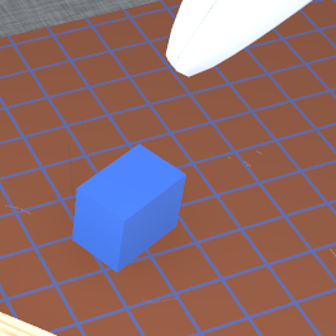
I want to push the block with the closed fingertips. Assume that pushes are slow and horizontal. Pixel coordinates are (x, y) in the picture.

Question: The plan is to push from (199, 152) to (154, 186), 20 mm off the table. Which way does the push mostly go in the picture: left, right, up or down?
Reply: left

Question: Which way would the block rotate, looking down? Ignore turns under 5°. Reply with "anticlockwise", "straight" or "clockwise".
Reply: straight
